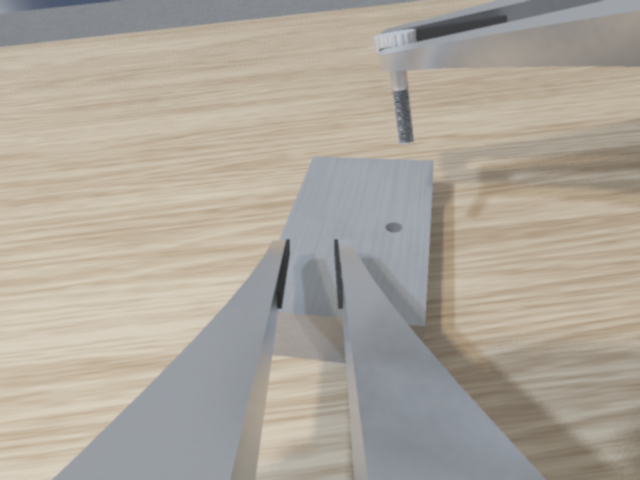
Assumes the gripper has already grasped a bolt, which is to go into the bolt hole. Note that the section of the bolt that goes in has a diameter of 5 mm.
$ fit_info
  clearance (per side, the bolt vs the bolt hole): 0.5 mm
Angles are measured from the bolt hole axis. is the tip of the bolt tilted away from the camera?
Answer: no

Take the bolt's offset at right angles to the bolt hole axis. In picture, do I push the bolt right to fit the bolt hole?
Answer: No

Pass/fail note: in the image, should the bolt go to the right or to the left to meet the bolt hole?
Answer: To the left

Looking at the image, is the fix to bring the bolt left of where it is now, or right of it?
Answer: The fix is to bring it left.

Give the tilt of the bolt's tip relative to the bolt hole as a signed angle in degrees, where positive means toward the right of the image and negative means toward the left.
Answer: +8°

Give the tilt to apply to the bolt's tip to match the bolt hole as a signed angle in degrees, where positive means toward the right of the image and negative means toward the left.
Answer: -8°

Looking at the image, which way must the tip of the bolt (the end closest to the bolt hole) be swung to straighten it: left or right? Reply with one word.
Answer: left
